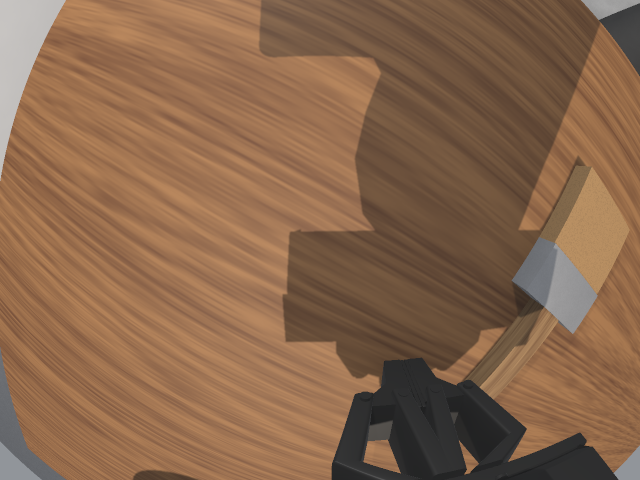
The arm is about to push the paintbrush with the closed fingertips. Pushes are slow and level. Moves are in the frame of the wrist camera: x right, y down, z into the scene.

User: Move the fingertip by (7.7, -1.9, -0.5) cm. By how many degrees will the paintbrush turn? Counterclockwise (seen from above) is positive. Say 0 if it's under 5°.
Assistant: 25

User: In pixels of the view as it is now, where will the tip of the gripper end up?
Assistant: (536, 328)

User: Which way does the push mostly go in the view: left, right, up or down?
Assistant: right
